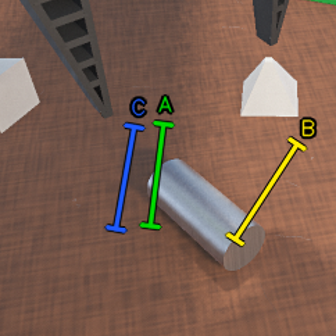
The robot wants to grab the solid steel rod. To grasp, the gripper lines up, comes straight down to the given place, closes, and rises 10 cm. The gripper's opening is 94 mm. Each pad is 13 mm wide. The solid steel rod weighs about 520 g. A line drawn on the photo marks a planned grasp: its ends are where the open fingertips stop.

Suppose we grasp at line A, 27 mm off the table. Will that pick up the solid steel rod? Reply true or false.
false
